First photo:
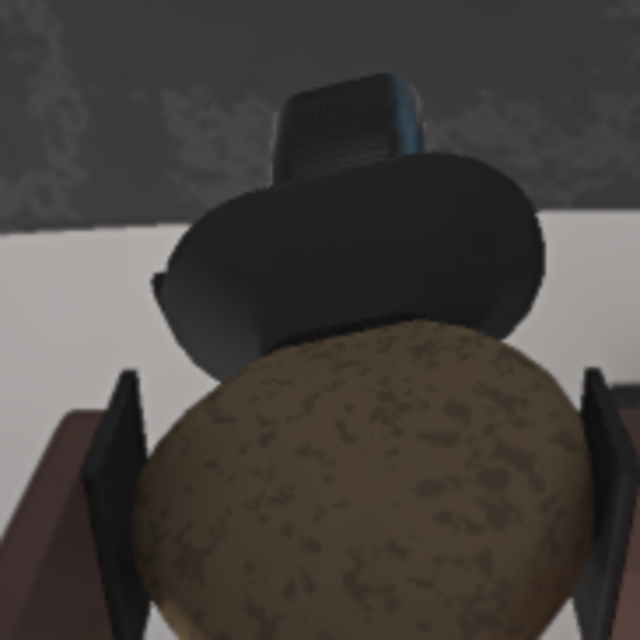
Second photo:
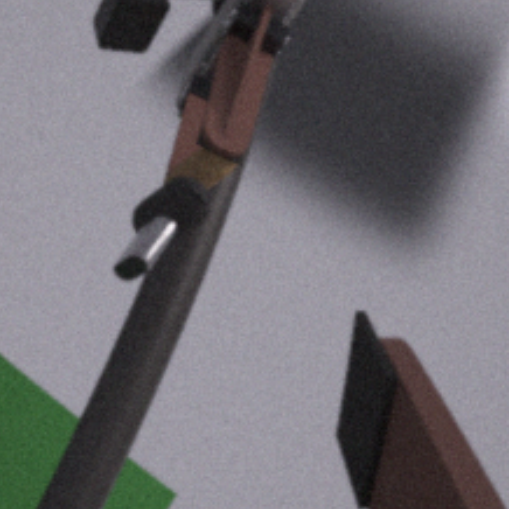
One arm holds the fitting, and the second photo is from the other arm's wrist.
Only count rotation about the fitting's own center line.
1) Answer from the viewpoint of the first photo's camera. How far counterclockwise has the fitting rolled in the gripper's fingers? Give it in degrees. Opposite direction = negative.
14
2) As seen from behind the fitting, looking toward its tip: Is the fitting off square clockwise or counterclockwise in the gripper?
counterclockwise
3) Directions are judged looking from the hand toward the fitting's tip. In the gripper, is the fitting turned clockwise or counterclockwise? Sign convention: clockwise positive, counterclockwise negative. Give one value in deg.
-14
